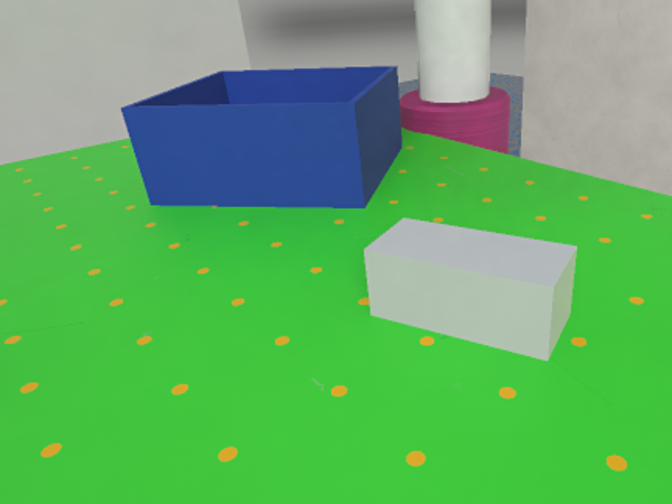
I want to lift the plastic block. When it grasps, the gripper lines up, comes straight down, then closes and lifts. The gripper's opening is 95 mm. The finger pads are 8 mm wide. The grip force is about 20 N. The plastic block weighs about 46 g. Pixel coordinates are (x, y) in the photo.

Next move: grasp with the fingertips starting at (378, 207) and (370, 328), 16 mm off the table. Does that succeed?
No.
